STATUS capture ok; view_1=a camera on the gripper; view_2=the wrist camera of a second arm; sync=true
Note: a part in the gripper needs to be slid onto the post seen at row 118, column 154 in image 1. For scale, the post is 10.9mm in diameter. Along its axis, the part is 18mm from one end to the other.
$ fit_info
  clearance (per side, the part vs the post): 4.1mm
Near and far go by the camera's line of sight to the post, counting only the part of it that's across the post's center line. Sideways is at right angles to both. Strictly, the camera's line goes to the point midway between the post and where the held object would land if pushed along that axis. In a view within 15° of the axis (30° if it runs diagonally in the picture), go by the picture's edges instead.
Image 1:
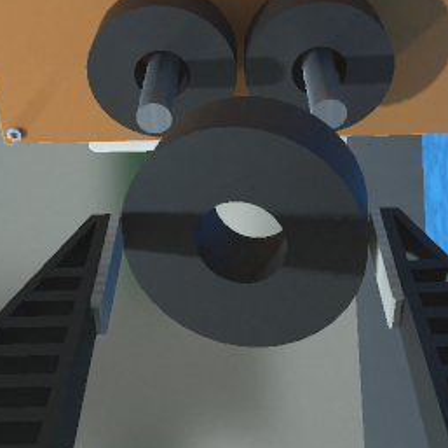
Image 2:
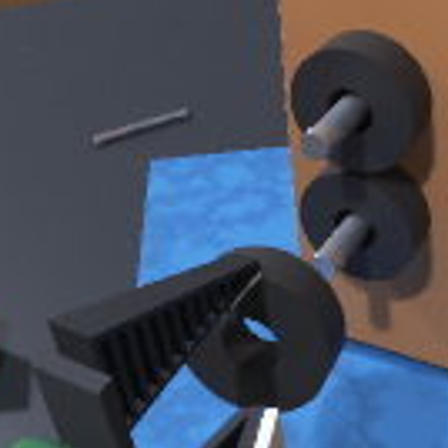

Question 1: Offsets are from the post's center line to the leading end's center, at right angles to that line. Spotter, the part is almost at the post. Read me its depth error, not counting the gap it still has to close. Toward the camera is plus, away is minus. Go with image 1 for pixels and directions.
+15.1 mm

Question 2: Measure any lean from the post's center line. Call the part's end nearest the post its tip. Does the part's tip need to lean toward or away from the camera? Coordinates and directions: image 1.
It needs to lean toward the camera.

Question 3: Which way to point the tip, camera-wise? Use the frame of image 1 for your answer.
Toward the camera.

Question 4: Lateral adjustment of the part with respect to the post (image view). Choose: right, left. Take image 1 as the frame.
Left

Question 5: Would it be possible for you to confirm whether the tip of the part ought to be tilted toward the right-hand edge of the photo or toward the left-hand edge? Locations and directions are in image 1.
It ought to be tilted toward the left-hand edge.

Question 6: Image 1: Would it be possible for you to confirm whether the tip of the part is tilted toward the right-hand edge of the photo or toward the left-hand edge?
It is tilted toward the right-hand edge.
